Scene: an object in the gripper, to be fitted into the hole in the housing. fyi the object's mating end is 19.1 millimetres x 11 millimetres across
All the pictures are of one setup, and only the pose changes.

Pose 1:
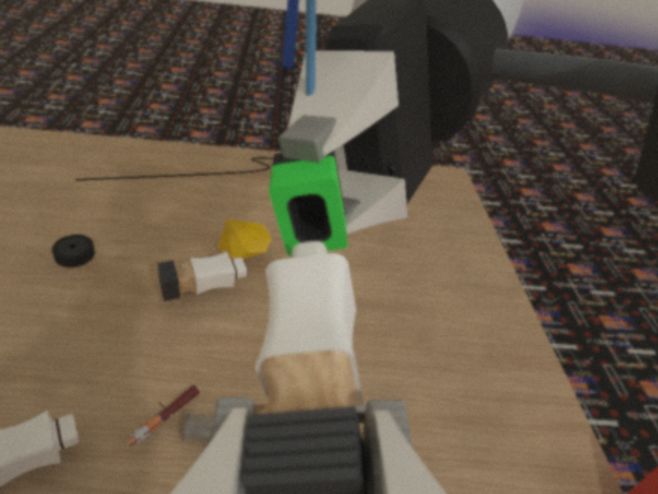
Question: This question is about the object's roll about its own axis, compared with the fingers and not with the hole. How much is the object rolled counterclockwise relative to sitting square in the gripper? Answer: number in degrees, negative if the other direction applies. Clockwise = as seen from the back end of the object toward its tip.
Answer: 10
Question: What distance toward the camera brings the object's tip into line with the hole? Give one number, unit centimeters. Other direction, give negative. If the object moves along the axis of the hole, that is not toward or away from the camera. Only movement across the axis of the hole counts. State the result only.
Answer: 0.66
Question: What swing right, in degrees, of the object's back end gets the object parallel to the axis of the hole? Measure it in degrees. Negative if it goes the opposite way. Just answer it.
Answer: 0
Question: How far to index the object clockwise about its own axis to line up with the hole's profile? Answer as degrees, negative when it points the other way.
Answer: -1

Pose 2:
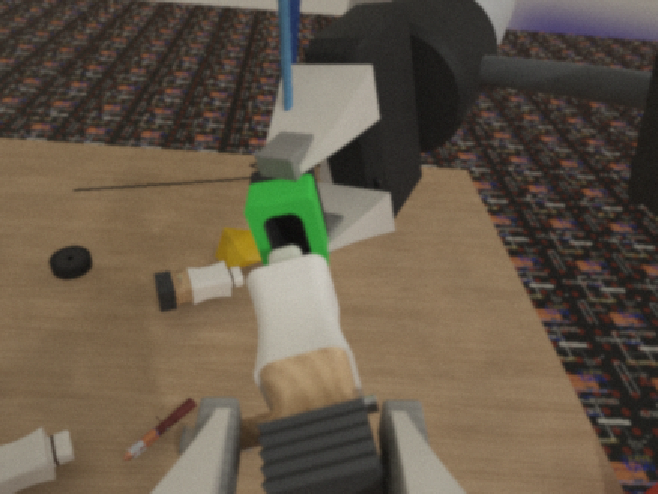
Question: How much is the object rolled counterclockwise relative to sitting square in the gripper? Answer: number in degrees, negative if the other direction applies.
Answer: 13
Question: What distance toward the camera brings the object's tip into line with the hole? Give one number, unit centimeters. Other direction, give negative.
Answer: 0.57
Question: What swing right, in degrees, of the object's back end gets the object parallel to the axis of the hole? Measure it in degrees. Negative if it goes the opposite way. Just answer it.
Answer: -9
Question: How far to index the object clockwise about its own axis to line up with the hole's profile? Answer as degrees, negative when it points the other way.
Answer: 0

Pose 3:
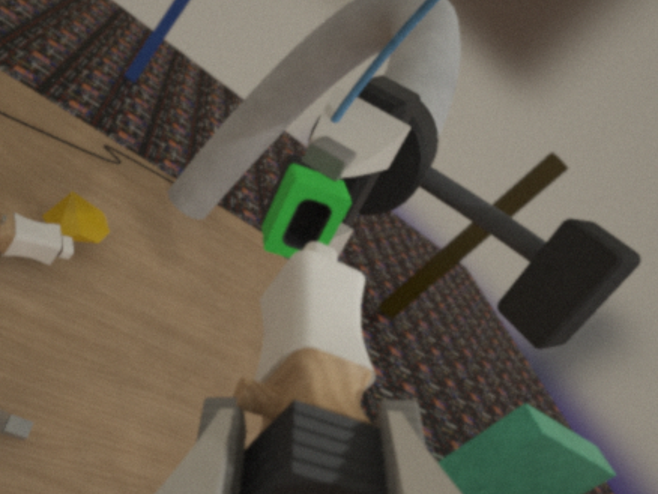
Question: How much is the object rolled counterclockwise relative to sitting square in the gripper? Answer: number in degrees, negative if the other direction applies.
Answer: -30
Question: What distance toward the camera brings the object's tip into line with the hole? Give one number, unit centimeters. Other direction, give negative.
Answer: 0.18
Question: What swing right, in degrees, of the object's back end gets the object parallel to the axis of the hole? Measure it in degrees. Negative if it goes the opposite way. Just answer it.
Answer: 8
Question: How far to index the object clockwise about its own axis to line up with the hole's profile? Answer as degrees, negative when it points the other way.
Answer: -5

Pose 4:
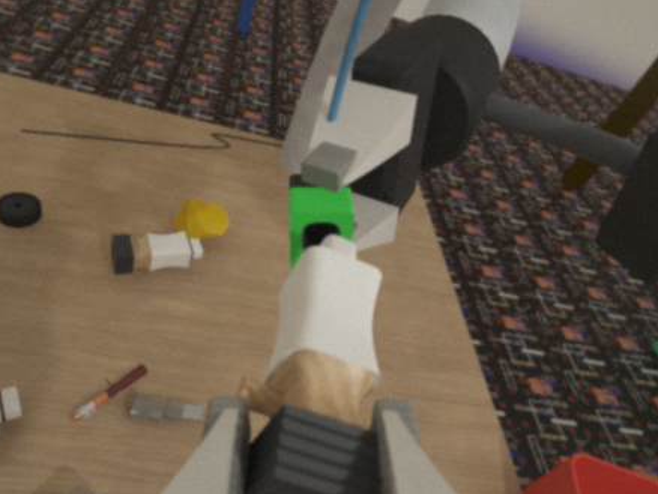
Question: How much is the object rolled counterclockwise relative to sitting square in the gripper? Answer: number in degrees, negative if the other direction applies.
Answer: -23
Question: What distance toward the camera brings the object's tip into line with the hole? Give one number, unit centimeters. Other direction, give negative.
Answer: -1.03
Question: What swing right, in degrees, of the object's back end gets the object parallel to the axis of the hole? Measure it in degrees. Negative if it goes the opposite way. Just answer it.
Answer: 8
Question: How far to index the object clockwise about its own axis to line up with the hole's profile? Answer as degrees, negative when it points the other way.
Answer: -23

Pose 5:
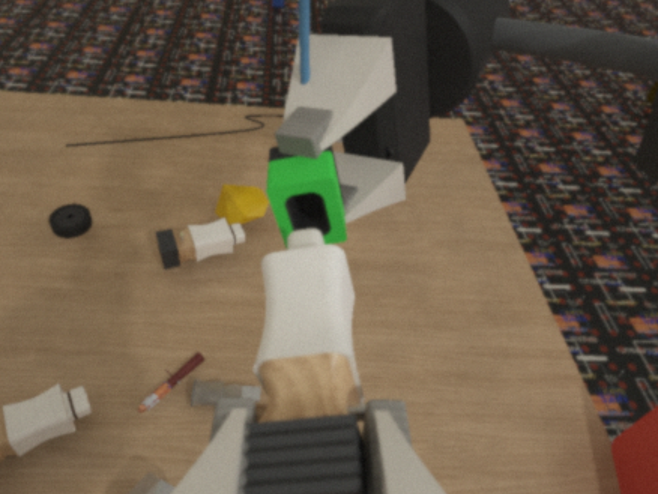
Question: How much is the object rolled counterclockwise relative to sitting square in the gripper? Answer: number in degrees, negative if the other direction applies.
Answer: 12
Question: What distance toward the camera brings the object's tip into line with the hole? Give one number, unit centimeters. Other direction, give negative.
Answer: 0.00
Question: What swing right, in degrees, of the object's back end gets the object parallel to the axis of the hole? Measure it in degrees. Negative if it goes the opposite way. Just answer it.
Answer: 0
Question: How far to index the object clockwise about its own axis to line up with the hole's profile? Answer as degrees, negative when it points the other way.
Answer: 0

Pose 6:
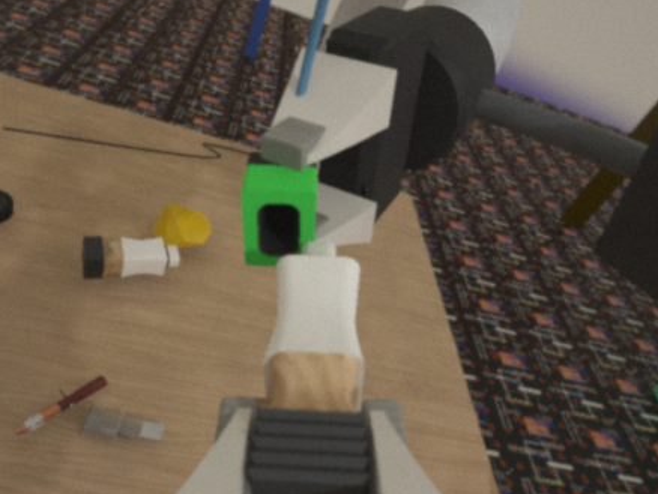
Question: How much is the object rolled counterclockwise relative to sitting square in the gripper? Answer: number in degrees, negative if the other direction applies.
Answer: 0
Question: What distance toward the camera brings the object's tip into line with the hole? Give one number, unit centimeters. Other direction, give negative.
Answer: 1.24
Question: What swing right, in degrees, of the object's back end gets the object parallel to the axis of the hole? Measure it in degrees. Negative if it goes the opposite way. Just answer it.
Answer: 2
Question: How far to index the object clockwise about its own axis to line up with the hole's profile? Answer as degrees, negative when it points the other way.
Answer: 2

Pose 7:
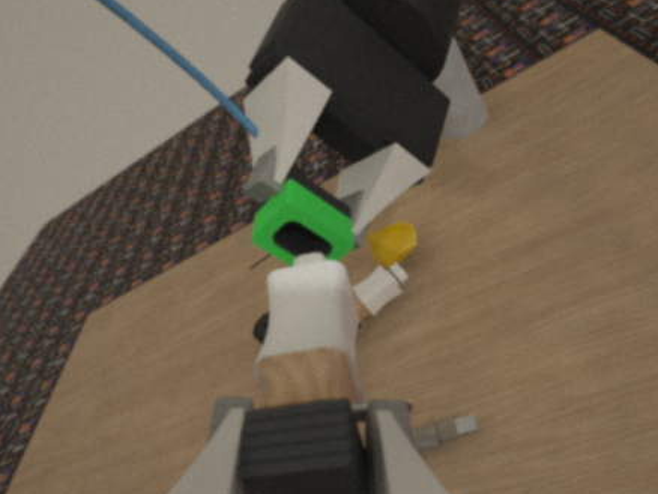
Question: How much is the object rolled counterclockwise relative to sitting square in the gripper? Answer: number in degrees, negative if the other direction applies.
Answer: 14
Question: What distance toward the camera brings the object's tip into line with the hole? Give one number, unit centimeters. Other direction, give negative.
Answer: 0.18
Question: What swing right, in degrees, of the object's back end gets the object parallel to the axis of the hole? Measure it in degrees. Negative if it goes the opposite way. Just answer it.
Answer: 1
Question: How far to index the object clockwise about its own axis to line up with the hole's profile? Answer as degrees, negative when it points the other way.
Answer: -36
